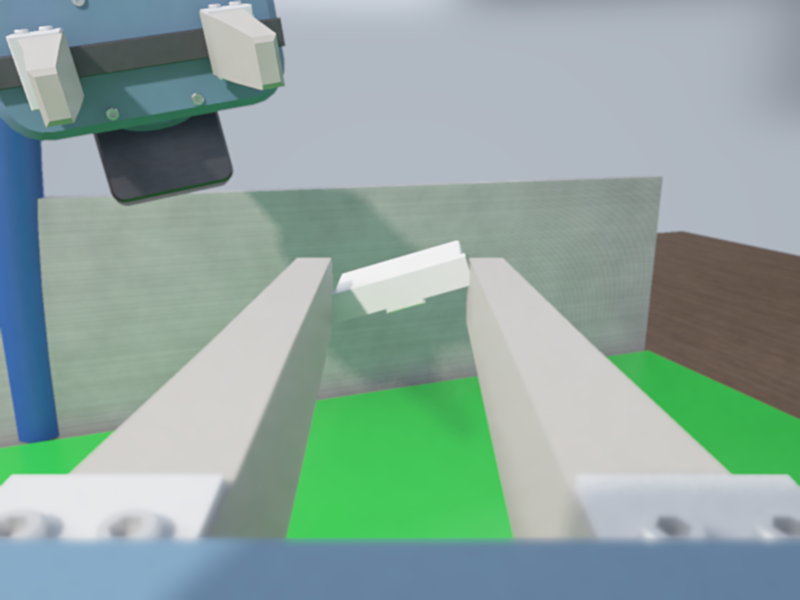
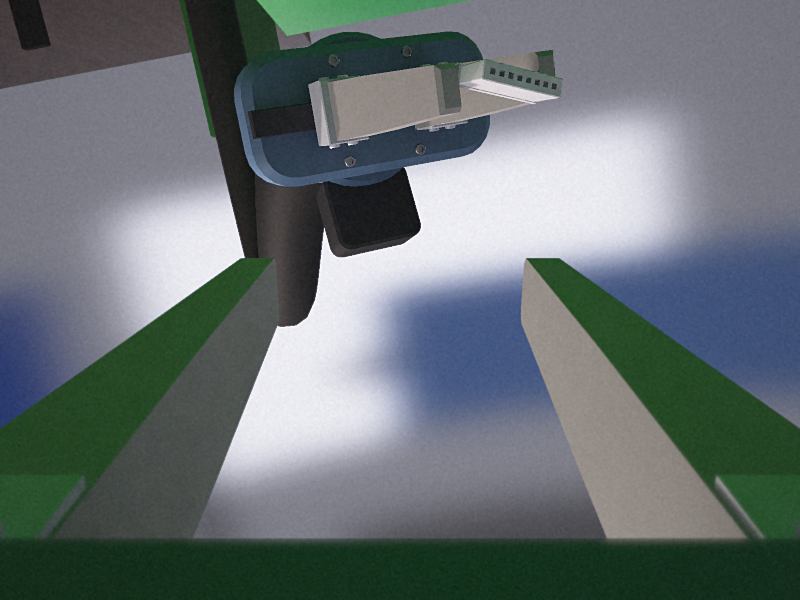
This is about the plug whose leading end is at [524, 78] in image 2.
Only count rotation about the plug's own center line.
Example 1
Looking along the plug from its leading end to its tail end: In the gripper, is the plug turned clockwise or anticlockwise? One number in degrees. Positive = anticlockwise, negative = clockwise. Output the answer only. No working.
-17.6

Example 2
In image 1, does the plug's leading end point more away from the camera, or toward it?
Away

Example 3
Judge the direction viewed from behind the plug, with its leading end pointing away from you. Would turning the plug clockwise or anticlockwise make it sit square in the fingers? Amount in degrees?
17.6° clockwise

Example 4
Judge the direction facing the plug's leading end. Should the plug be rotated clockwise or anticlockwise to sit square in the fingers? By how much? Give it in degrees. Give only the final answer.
17.6° anticlockwise

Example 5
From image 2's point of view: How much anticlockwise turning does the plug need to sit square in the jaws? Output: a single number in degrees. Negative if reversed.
17.6
